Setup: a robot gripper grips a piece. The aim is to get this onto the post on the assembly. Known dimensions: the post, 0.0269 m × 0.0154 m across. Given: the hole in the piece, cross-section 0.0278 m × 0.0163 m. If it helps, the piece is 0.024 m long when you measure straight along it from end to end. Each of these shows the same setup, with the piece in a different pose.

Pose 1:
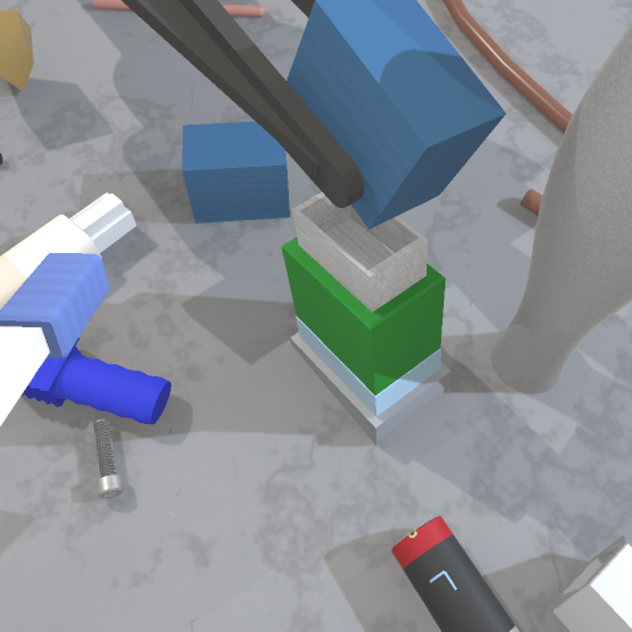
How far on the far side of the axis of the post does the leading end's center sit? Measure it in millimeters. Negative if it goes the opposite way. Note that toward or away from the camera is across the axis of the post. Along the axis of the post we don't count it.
+1.3

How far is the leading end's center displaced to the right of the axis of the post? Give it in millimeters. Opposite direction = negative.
+1.6

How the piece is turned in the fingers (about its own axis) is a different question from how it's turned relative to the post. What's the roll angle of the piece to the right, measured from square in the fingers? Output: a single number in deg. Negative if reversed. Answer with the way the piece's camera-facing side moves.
-2

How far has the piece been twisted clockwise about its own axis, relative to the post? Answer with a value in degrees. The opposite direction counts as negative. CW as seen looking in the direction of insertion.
0

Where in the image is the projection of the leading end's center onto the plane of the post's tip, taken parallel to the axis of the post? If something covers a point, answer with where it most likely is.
(364,219)

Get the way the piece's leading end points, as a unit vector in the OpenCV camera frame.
[-0.32, 0.40, 0.86]

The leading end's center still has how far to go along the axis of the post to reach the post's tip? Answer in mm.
17.7 mm

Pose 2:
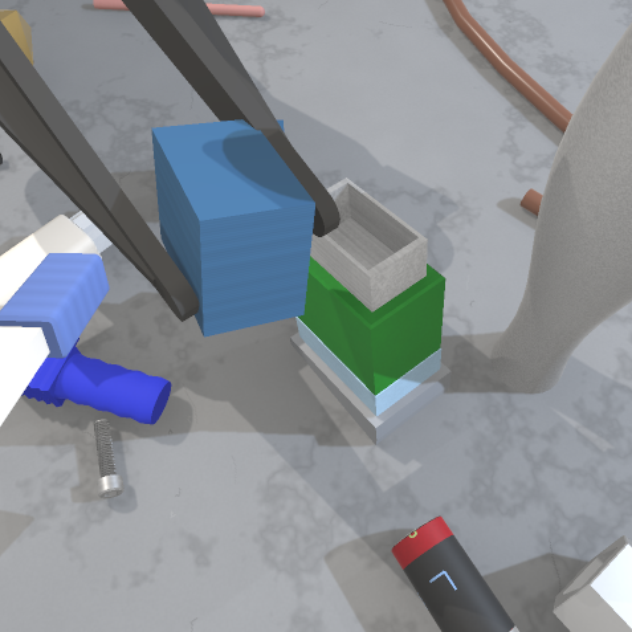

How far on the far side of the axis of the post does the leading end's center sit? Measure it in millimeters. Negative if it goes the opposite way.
-13.0

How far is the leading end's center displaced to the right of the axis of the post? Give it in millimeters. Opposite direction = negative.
-27.4

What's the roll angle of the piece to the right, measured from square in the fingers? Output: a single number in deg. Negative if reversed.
-13

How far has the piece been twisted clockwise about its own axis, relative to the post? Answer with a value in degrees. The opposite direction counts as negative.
+13

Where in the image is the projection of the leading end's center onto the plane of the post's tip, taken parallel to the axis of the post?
(234,293)

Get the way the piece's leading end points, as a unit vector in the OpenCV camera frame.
[-0.11, 0.74, 0.67]

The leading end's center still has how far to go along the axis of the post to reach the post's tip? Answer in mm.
5.1 mm

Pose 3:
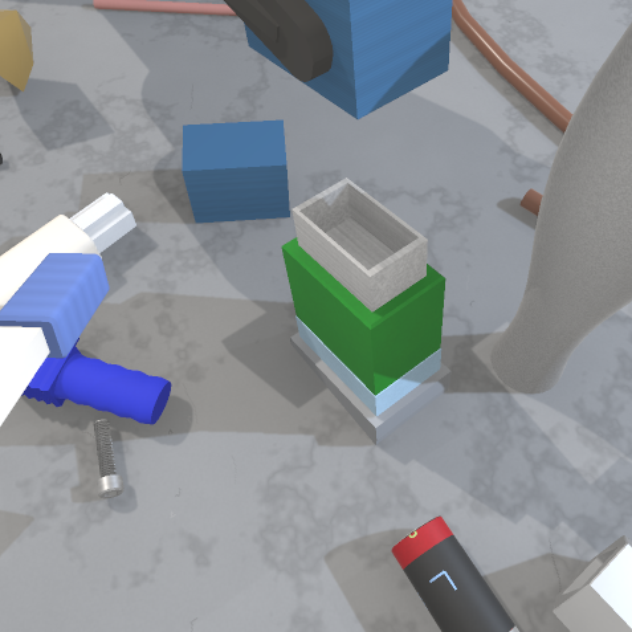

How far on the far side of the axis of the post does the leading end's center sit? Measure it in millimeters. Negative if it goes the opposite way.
0.0

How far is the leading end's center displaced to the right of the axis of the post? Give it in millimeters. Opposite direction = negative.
0.0

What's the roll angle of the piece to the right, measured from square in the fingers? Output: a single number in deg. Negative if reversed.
0

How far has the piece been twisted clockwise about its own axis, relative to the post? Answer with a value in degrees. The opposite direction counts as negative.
0

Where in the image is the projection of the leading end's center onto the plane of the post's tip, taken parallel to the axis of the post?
(357,223)

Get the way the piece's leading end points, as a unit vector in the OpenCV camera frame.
[0.08, 0.62, 0.78]

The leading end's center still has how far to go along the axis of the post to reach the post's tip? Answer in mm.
37.5 mm

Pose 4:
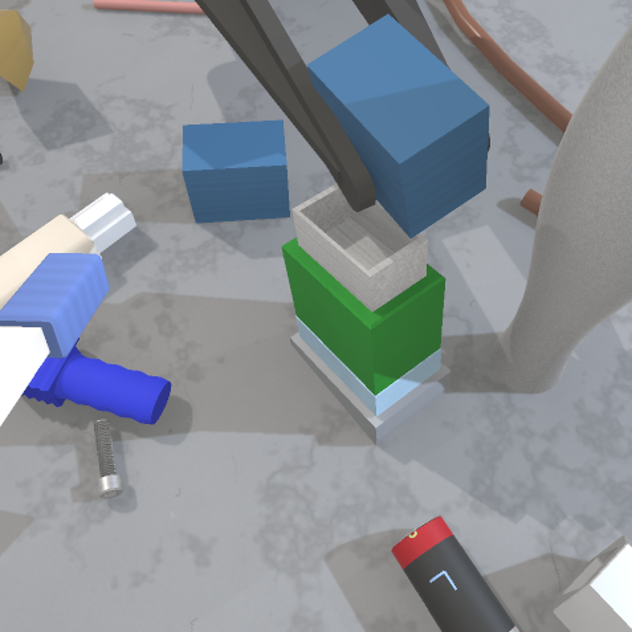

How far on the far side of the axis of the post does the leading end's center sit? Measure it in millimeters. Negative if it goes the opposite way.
+8.7

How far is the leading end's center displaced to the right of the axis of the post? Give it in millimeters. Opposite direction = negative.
+10.5

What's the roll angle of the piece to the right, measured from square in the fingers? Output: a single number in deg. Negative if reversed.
+6

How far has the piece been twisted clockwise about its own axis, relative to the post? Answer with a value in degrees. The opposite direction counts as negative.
+7

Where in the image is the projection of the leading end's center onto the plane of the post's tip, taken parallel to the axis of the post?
(405,193)

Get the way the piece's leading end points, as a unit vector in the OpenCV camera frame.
[0.18, 0.41, 0.89]

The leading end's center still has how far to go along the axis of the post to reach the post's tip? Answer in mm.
7.1 mm
